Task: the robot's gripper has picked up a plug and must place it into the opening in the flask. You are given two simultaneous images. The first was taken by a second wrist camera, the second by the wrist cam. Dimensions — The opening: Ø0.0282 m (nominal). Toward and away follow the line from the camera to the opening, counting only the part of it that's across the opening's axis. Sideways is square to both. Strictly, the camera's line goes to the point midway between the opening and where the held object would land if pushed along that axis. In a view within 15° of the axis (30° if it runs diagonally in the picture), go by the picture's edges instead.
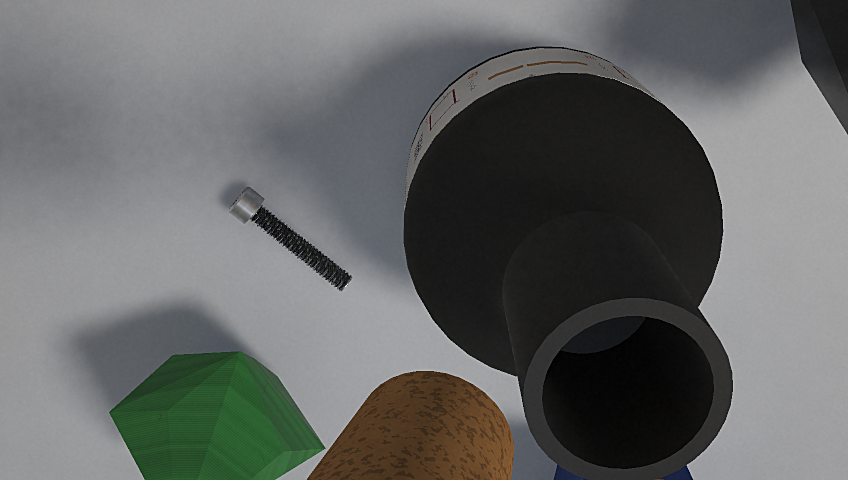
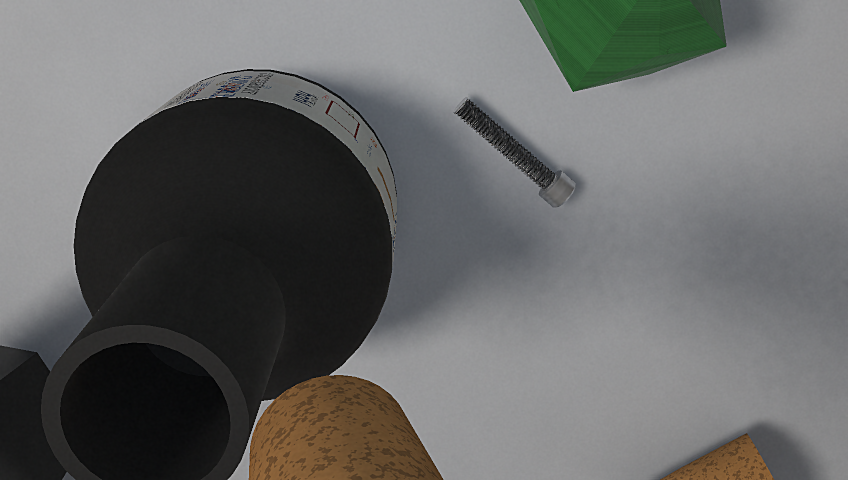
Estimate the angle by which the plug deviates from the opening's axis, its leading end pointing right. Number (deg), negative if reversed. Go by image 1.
12

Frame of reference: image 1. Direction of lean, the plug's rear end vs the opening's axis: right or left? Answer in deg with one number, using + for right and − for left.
-12

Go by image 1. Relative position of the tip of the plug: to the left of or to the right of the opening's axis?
Left

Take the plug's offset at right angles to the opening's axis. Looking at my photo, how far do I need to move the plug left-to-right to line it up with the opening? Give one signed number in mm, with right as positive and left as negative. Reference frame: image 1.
+32 mm
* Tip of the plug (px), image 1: (433, 443)
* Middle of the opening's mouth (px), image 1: (627, 394)
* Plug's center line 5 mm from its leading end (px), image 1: (426, 461)
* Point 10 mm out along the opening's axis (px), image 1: (640, 425)
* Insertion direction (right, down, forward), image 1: [0.00, -0.33, 0.94]
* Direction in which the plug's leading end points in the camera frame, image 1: [0.21, -0.33, 0.92]
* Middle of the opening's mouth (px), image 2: (145, 420)
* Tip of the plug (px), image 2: (331, 448)
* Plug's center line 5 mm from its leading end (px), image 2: (335, 465)
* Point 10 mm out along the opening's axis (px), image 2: (128, 451)
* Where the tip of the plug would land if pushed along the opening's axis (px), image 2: (338, 410)
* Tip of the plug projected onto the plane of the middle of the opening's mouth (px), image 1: (432, 404)

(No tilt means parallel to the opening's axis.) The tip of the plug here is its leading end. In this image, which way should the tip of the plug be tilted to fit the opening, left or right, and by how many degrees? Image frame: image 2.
Right, 11 degrees

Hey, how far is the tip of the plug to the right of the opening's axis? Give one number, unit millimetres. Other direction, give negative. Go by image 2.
29

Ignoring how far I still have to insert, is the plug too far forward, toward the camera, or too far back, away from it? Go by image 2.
It's too far forward.
